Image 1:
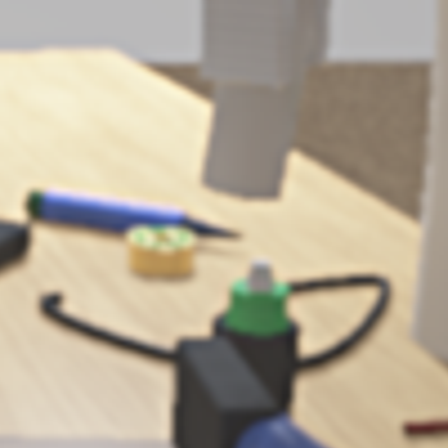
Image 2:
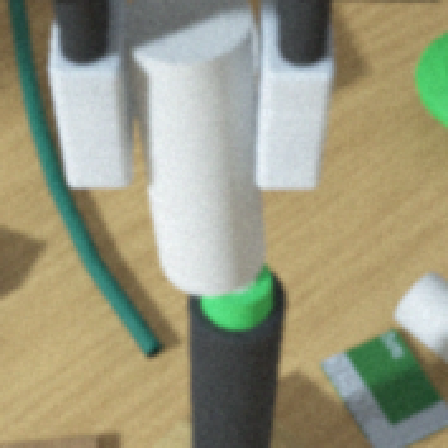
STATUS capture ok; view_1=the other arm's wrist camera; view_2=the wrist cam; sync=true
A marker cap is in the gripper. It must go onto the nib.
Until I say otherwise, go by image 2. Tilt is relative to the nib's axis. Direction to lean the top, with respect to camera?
Toward the camera.

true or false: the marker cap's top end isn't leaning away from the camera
false

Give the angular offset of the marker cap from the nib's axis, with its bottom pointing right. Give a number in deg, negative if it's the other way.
5

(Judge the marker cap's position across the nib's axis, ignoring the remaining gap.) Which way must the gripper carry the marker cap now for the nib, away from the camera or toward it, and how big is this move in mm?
Away from the camera, 7 mm.
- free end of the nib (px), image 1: (261, 261)
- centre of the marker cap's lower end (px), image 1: (240, 190)
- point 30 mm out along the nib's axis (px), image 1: (271, 113)
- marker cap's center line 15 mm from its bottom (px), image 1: (253, 118)
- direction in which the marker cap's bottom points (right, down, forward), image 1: [-0.12, 0.94, 0.32]
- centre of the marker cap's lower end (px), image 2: (213, 255)
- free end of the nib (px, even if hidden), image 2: (239, 261)
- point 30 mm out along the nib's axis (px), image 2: (243, 155)
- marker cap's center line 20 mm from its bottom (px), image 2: (203, 171)
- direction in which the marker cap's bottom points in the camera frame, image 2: [0.05, 0.60, 0.80]
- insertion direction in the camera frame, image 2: [-0.03, 0.52, 0.86]
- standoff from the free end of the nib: 13 mm
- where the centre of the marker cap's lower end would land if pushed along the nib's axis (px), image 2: (213, 294)
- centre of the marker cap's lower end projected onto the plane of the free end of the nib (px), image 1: (236, 250)
